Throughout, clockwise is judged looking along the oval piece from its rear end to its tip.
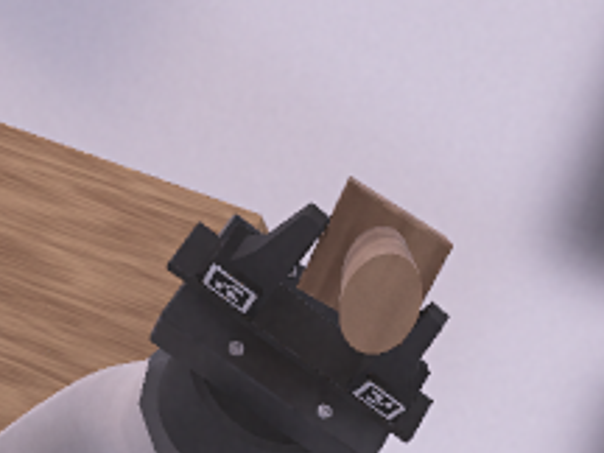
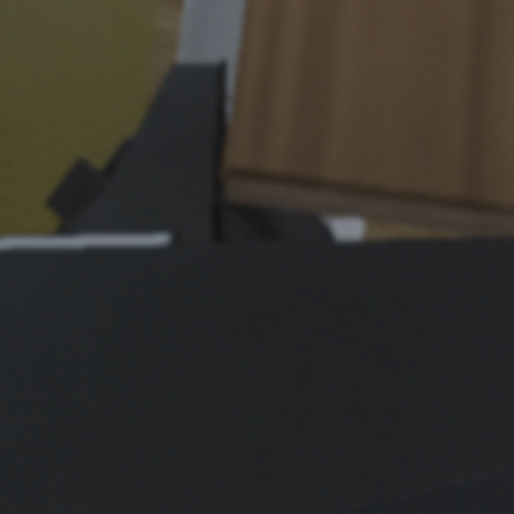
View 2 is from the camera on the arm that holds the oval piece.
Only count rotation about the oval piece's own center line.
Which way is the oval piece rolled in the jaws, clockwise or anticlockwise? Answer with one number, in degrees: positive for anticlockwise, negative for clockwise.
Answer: -8.9
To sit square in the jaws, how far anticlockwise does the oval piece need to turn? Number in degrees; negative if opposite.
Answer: 8.9
